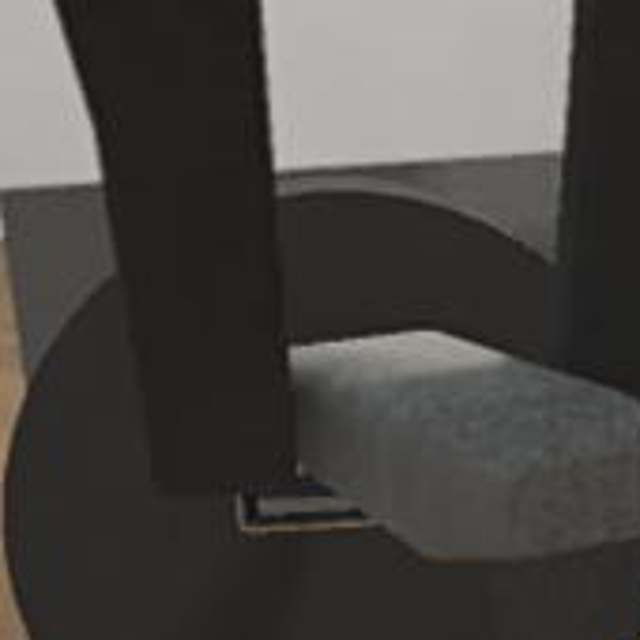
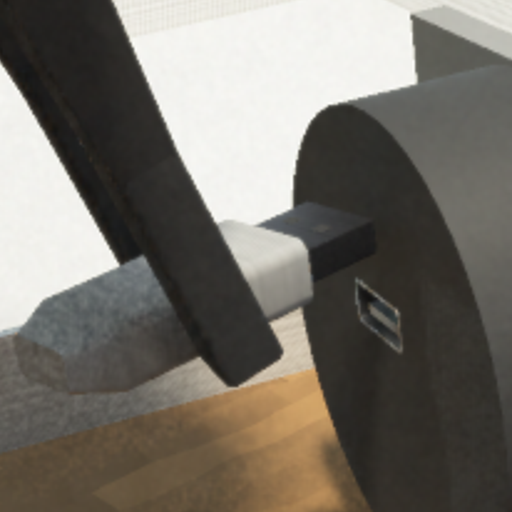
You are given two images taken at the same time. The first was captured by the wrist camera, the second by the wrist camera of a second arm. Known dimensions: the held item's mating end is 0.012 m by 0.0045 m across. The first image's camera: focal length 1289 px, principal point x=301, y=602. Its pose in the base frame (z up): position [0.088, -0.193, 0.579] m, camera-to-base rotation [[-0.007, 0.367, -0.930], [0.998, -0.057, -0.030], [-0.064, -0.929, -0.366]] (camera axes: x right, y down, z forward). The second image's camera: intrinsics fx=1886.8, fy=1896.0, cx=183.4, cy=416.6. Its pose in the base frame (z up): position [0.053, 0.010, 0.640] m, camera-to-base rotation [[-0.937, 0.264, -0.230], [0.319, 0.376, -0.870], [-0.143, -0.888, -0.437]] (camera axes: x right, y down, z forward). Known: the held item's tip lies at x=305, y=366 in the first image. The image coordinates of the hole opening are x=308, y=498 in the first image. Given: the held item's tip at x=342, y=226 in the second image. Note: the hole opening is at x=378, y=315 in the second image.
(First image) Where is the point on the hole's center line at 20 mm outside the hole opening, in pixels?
x=308, y=571
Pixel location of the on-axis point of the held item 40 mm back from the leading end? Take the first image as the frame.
x=532, y=477
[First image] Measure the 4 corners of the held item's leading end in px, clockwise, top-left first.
x=237, y=349, x=367, y=332, x=369, y=382, x=242, y=401
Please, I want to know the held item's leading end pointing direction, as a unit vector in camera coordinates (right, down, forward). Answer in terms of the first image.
[-0.34, -0.33, 0.88]
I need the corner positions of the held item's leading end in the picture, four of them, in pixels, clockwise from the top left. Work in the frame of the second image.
x=307, y=200, x=374, y=218, x=378, y=253, x=311, y=234
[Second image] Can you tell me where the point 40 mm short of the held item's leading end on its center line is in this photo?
x=84, y=344
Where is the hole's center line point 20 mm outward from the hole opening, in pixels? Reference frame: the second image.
x=231, y=356
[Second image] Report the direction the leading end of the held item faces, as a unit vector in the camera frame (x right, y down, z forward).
[0.77, -0.38, 0.52]
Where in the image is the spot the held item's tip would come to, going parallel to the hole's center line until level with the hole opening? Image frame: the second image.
x=369, y=219
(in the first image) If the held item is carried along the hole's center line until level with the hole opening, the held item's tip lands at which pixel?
x=305, y=358
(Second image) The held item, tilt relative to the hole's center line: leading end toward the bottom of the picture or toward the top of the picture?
Up
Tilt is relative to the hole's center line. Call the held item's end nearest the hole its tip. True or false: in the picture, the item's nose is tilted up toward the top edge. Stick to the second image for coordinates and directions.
True
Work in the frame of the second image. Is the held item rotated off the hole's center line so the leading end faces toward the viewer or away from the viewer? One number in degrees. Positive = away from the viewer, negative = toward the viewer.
19
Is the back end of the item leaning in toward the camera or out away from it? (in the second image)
toward
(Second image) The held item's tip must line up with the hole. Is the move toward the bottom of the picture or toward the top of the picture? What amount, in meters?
Down, 0.0118 m
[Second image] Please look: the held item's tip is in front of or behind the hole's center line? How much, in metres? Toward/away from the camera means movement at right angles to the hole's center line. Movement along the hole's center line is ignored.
In front, 0.0057 m
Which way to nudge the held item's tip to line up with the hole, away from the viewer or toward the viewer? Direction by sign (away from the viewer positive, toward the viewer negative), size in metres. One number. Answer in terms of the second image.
0.0057
